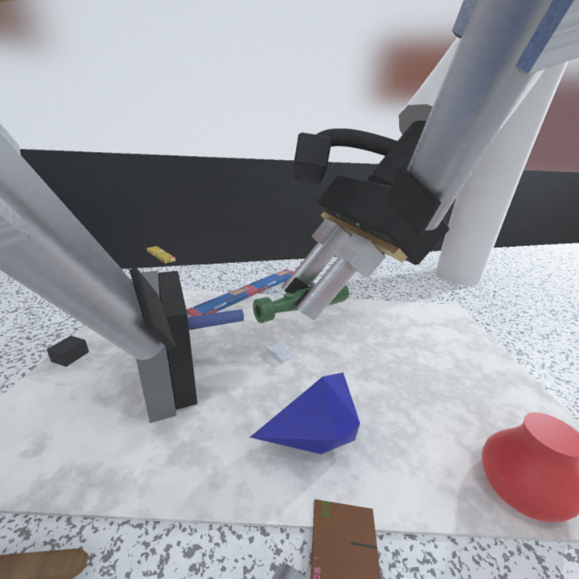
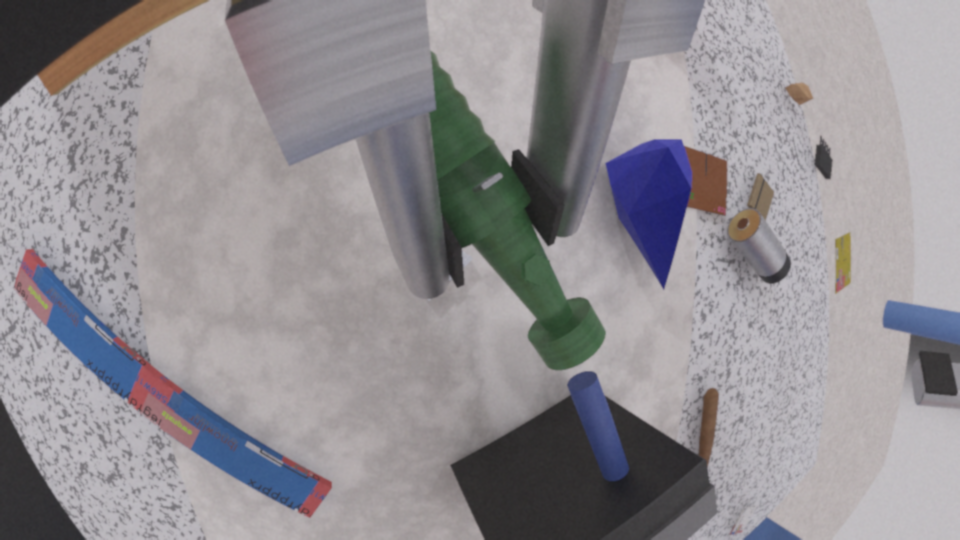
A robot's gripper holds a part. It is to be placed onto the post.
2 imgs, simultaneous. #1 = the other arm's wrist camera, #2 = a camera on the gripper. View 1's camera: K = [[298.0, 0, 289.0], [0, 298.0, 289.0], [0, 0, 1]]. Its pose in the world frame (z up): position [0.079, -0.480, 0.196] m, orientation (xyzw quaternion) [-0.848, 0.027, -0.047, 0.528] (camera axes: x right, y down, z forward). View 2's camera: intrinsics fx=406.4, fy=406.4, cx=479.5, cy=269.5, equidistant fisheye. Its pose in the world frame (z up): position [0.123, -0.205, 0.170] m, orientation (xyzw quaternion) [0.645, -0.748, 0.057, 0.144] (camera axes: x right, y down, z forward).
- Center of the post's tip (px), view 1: (242, 315)
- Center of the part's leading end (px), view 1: (258, 311)
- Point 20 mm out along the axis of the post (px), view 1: (265, 311)
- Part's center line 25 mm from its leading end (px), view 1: (283, 304)
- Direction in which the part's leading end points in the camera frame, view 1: [-0.84, 0.19, -0.51]
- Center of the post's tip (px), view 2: (582, 380)
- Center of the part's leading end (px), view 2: (575, 346)
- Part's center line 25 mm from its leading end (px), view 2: (533, 280)
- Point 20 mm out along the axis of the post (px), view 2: (561, 327)
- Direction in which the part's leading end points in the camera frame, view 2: [0.55, 0.80, 0.24]
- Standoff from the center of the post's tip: 13.2 mm
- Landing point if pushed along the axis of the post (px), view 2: (588, 380)
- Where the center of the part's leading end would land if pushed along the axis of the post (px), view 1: (242, 313)

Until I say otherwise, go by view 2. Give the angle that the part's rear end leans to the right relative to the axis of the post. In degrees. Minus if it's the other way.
-10

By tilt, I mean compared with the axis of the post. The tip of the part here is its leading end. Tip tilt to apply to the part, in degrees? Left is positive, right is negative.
+10°

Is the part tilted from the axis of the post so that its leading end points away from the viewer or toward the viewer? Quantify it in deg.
3 deg away

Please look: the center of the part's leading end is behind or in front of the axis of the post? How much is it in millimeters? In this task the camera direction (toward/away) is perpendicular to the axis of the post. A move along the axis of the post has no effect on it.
1.3 mm in front

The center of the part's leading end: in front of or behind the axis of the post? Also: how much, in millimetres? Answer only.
1.3 mm in front

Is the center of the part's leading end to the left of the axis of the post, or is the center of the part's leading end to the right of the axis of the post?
Right

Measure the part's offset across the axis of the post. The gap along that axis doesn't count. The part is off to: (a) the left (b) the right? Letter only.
b

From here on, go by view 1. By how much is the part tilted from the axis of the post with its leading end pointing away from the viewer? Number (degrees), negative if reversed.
-9

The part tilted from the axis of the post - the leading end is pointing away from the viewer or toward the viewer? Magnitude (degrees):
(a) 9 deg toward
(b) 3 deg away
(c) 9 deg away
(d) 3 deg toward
a
